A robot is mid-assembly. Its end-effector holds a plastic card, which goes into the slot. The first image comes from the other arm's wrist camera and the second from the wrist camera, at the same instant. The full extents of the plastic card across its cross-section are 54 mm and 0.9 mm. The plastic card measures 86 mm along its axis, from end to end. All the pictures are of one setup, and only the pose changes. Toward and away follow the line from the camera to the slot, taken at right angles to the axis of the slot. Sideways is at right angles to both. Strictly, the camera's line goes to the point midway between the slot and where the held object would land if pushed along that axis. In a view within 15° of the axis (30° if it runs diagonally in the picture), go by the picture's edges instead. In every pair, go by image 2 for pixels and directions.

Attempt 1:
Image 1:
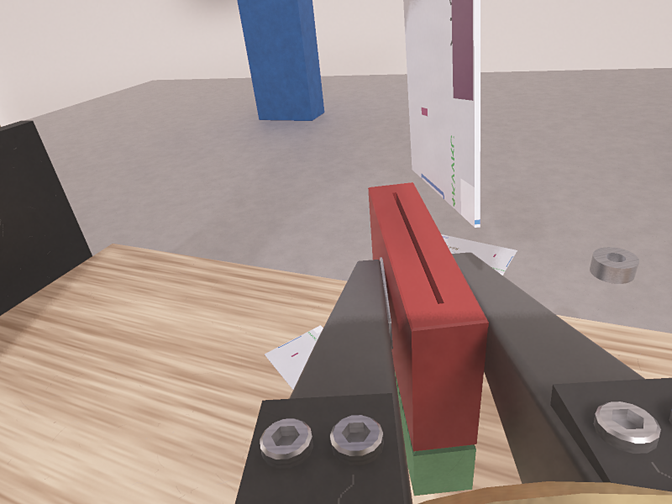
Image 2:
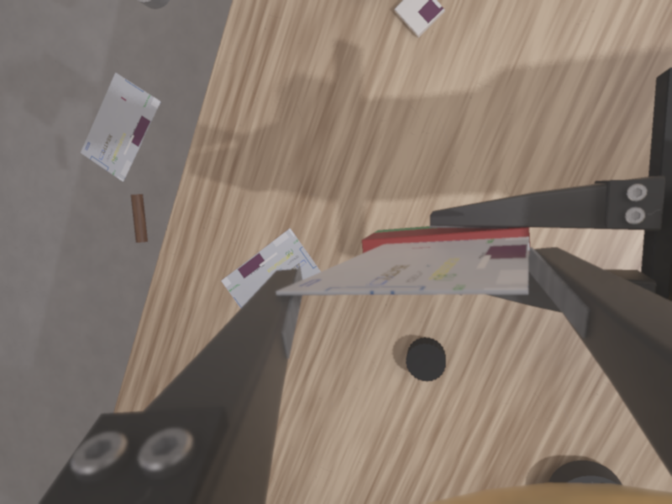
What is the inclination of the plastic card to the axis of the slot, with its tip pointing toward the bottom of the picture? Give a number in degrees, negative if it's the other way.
-1
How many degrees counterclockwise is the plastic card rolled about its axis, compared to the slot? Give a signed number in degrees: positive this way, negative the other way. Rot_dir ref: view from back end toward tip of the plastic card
0
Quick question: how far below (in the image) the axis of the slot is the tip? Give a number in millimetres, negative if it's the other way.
-5.3
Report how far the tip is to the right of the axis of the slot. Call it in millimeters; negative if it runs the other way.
3.2
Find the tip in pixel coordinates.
[452, 241]
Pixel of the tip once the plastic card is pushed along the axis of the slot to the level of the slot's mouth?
[451, 238]
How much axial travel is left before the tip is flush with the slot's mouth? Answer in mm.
12.9 mm

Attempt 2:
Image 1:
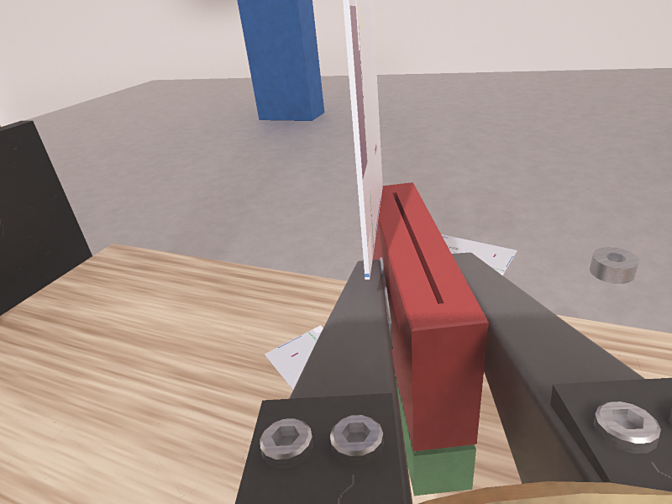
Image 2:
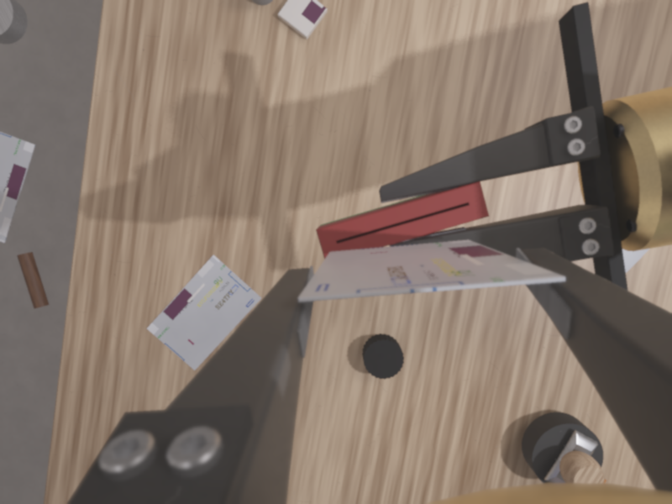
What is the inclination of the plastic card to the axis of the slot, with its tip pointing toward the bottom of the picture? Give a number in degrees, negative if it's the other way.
-1
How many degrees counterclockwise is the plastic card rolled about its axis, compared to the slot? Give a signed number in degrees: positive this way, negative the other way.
-11
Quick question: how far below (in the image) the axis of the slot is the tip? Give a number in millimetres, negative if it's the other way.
9.3
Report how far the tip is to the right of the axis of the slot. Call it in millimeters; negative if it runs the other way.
-1.7
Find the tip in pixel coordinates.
[398, 247]
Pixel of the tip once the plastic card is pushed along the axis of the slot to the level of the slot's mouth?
[397, 246]
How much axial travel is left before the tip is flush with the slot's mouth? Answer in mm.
2.3 mm

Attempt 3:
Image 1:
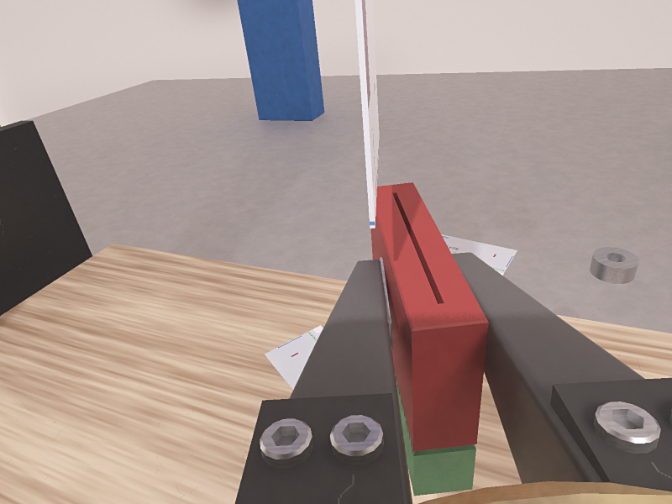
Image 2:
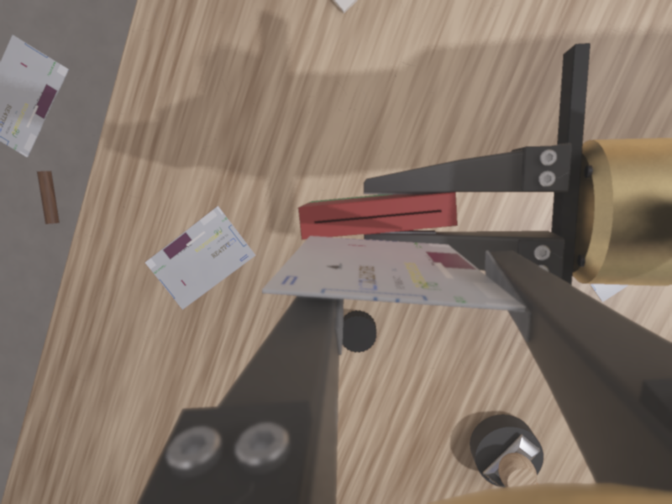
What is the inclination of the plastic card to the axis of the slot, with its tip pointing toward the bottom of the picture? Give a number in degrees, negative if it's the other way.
0
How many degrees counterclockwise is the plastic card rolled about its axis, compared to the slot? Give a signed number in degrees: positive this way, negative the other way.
-9
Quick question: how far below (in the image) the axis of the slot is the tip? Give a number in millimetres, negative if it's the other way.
8.2
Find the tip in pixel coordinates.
[378, 241]
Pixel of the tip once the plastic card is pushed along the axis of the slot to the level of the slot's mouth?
[377, 235]
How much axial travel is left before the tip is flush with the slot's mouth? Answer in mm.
17.4 mm

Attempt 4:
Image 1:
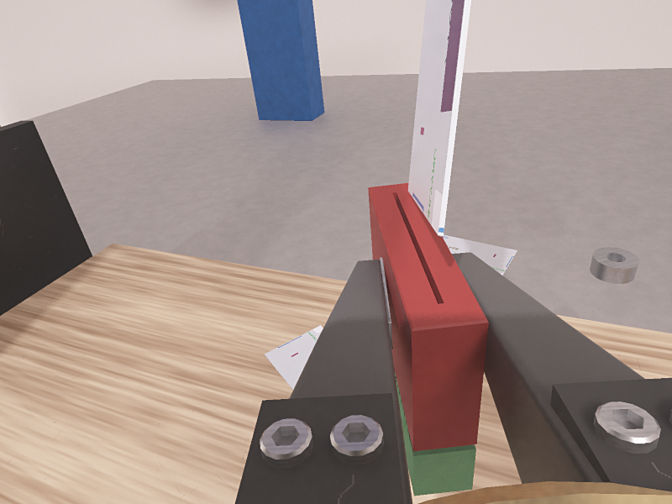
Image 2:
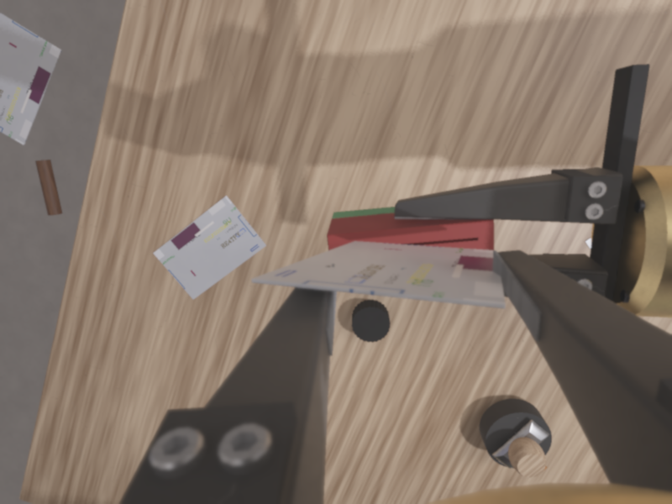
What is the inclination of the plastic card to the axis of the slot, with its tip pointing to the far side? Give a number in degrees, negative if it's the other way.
14
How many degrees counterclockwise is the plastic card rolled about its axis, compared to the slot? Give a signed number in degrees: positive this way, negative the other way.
-6
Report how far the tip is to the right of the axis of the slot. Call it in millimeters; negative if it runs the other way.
3.8
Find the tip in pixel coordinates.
[422, 246]
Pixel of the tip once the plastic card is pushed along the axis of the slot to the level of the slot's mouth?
[419, 240]
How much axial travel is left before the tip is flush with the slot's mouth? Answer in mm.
9.3 mm

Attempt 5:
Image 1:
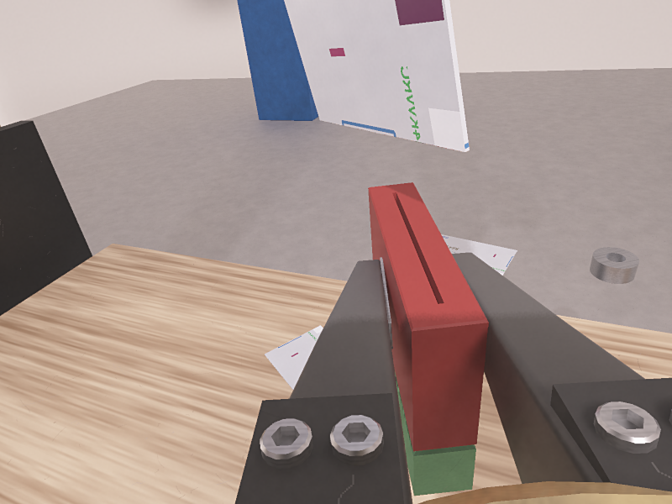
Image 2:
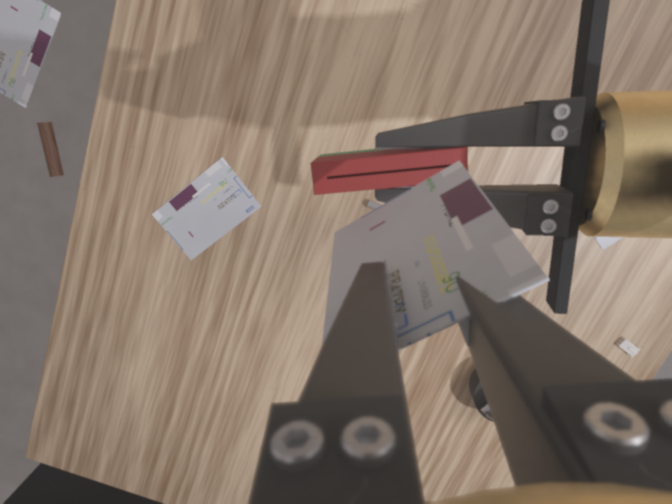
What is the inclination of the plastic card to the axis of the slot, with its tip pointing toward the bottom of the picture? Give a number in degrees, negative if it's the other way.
-10
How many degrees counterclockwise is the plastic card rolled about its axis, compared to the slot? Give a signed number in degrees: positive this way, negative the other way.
26
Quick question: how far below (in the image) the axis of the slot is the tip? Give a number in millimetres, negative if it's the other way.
7.2
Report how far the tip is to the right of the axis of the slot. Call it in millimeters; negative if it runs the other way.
0.9
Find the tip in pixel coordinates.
[394, 198]
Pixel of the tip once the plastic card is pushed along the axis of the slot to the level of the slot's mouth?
[390, 188]
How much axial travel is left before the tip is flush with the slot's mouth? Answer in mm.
26.7 mm
